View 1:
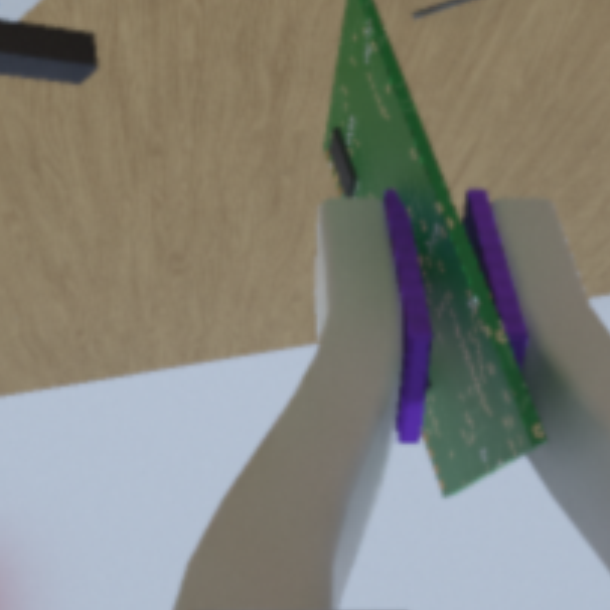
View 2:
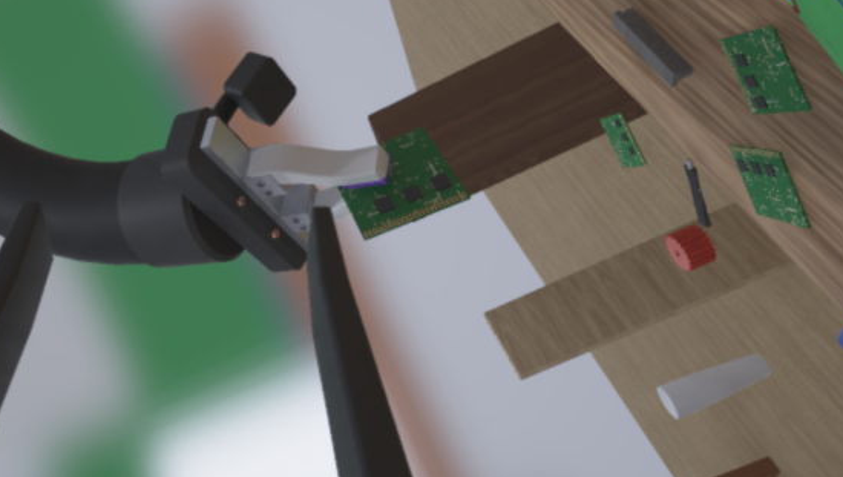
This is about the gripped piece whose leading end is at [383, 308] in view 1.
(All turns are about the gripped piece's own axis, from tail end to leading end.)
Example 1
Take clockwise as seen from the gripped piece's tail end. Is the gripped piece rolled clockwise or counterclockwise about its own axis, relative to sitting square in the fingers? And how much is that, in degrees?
counterclockwise, 16°
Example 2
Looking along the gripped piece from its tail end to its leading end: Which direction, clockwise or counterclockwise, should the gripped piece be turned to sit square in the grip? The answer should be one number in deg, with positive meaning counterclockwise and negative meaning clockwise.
-16
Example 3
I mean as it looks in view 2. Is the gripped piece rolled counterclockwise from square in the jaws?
no
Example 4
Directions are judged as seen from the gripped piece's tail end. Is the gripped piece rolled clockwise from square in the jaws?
no
